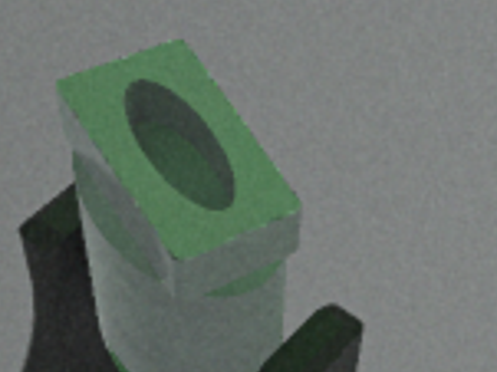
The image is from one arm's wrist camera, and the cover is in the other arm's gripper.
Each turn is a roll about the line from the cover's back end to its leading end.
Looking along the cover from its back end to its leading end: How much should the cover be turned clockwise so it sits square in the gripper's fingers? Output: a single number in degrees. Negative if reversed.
20
